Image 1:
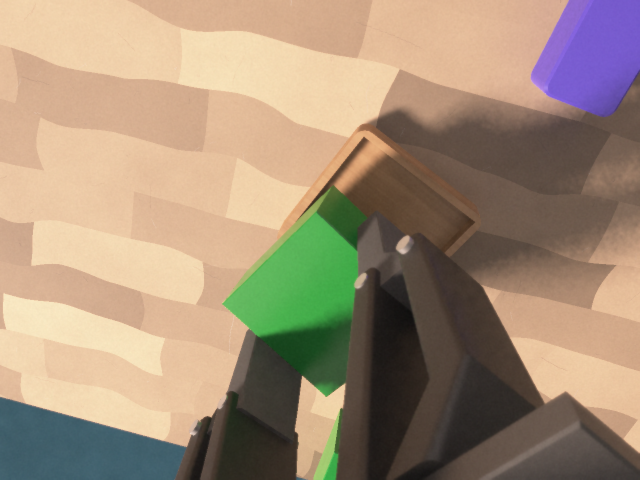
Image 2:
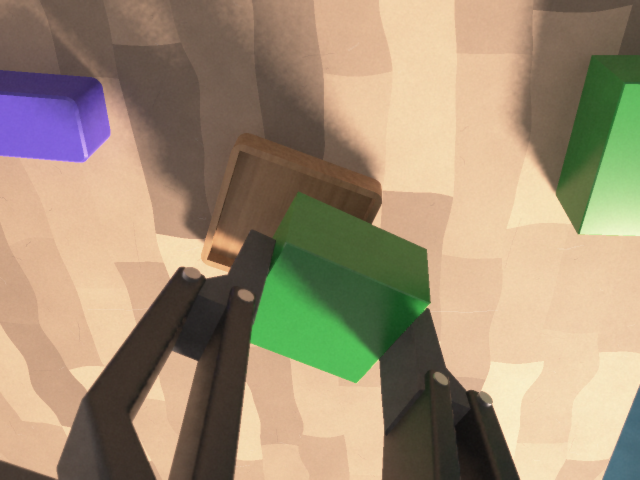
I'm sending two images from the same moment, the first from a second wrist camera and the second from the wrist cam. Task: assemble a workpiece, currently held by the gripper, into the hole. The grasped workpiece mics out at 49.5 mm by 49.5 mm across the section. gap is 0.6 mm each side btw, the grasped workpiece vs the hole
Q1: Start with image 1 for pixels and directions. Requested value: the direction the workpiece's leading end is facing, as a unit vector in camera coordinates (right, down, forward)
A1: [0.21, -0.39, 0.89]

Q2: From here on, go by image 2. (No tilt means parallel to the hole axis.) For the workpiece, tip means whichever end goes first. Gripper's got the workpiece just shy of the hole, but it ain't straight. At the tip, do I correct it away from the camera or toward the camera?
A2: Away

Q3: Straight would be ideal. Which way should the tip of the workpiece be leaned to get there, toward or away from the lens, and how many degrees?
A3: Away from the lens, 5°

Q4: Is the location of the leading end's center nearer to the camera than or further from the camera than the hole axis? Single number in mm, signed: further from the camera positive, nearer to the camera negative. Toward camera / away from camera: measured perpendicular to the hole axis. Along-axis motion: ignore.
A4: 5.9

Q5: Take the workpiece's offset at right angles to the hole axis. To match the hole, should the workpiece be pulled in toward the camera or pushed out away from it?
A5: Pulled in

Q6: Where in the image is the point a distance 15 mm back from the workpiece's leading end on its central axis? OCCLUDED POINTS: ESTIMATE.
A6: [328, 295]

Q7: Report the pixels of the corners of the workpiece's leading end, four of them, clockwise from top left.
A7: [298, 190], [426, 248], [360, 328], [247, 283]

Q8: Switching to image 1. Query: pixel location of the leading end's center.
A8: [337, 274]

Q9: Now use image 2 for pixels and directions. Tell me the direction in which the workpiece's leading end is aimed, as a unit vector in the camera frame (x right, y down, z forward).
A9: [0.11, -0.63, 0.77]

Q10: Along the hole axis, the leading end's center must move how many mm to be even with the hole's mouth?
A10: 9.2 mm

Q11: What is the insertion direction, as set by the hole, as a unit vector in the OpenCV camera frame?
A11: [0.08, -0.56, 0.82]

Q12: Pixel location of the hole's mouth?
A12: [286, 231]

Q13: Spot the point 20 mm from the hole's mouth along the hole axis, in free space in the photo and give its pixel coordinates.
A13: [279, 263]

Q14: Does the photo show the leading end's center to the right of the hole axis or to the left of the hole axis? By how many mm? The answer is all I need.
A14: Right, 18.9 mm

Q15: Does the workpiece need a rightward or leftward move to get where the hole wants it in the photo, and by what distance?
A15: Leftward, 18.9 mm

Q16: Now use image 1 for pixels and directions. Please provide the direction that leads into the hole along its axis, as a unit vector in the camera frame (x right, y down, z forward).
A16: [0.14, -0.44, 0.89]

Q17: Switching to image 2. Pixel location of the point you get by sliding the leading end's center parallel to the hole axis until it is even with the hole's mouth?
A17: [333, 252]

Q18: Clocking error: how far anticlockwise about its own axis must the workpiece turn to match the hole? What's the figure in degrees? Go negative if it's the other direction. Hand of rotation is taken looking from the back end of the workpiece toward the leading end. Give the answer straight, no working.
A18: 6

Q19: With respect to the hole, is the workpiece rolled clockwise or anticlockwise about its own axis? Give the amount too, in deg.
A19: Clockwise, 6°

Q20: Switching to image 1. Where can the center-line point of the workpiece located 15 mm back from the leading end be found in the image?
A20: [328, 294]

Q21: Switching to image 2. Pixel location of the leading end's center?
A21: [332, 266]

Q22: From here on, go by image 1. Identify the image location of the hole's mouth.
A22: [375, 230]

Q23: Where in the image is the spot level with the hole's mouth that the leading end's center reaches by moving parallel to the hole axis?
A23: [339, 262]
